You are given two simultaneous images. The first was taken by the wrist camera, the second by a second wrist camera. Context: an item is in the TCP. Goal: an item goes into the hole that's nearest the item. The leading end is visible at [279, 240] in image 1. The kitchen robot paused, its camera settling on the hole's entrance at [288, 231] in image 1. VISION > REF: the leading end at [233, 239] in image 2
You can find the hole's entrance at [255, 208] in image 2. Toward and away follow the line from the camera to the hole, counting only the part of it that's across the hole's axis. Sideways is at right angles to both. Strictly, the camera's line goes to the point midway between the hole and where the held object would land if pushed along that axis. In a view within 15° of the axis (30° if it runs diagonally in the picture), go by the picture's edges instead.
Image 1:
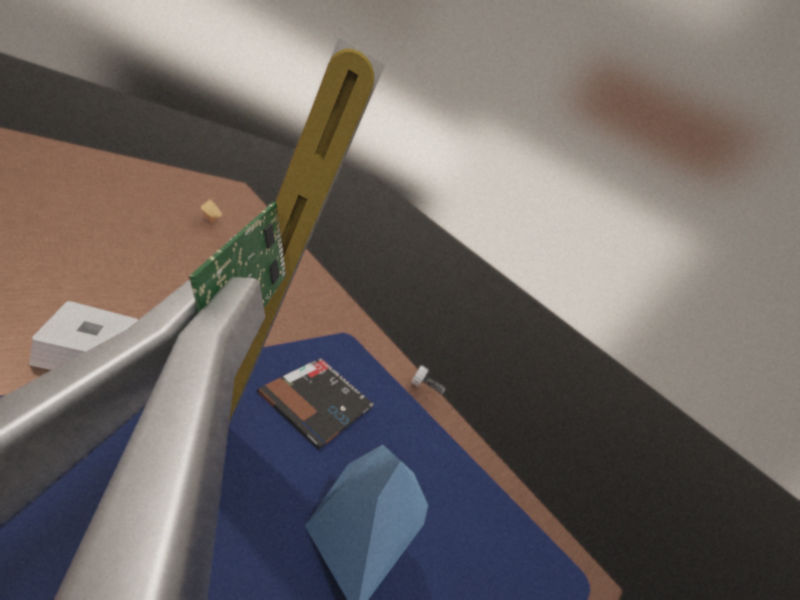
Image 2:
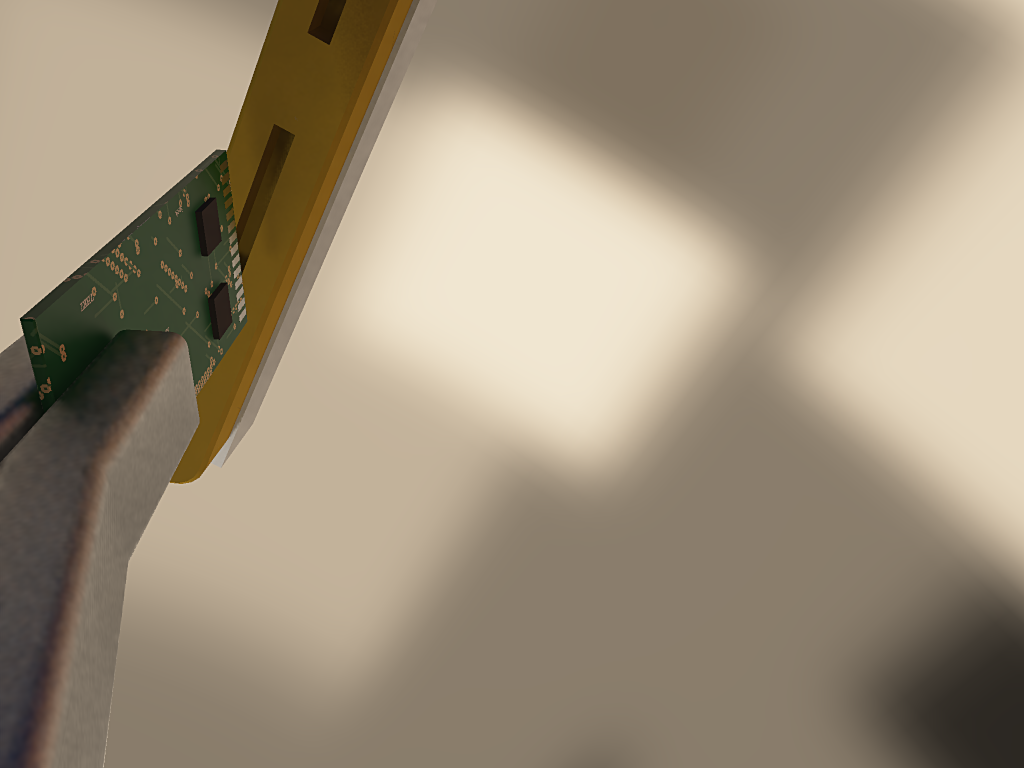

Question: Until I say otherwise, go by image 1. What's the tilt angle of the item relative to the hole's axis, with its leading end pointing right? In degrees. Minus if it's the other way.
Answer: 4

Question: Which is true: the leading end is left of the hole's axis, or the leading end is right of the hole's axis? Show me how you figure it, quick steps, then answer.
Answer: Leading end at [279, 240], hole at [288, 231]
Gap along the axis ≈ 12.6 mm
Pushed straight in, it lands at [285, 230]
Its miss has a component of 3.4 px left
Scale that way ≈ 2.52 px/mm
Offset = 3.4 / 2.52 = 1.3 mm
So: left

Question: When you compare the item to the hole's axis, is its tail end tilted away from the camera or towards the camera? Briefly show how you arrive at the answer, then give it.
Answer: If it were straight, the item would be seen about 23° from end-on
It's seen about 28° from end-on
Its tail end leans 28 - 23 = 5° away from the camera, so its leading end points towards the camera
So: away

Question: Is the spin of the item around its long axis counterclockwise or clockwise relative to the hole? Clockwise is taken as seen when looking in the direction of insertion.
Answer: counterclockwise

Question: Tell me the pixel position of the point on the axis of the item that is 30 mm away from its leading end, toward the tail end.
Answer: [251, 274]

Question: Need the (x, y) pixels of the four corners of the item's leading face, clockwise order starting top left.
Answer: [272, 202], [276, 202], [286, 275], [282, 275]

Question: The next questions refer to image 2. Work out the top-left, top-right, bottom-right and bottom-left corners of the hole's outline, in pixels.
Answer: [274, 123], [295, 135], [238, 284], [218, 274]

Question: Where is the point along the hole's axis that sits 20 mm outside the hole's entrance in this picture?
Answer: [206, 252]

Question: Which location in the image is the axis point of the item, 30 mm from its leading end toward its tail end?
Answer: [166, 316]

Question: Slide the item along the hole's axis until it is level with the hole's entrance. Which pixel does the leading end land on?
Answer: [262, 211]
